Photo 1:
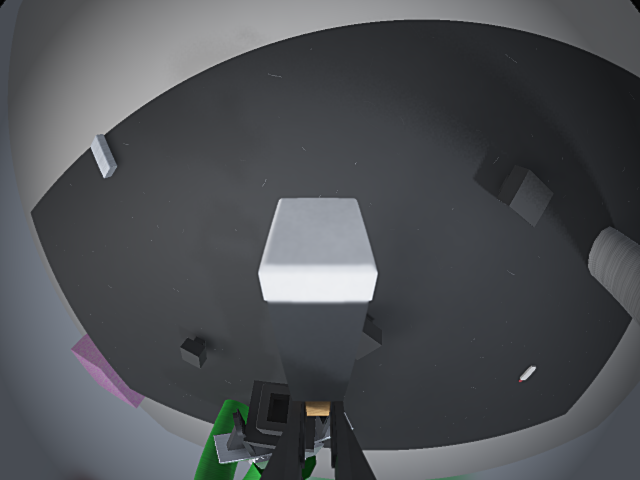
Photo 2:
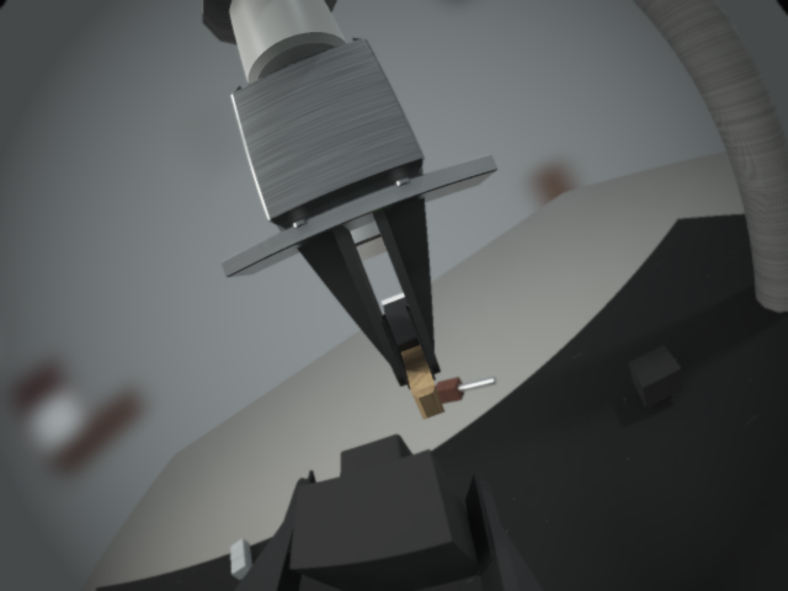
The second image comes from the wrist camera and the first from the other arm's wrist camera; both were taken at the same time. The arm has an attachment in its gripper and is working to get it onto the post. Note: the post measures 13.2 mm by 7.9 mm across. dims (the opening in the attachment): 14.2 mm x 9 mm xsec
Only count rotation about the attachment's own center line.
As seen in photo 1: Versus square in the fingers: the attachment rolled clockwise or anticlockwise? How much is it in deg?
23° clockwise
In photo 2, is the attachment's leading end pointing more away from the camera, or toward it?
away
